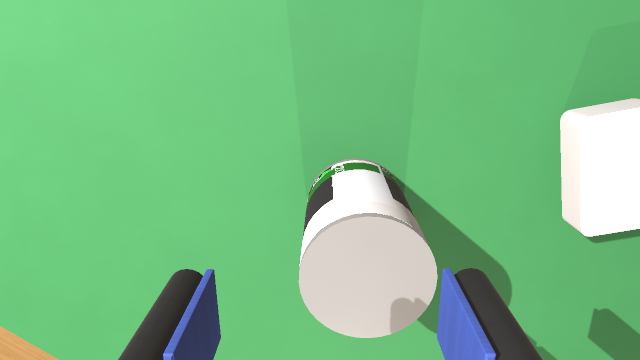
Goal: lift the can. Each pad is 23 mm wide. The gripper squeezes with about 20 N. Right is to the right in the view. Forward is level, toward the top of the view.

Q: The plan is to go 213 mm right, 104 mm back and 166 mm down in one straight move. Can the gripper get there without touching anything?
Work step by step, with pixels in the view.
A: Path of the gripper's tip: [328, 303] to [622, 295]
Height above the table: 206 mm to 40 mm
Nothing is in the way.
Answer: Yes
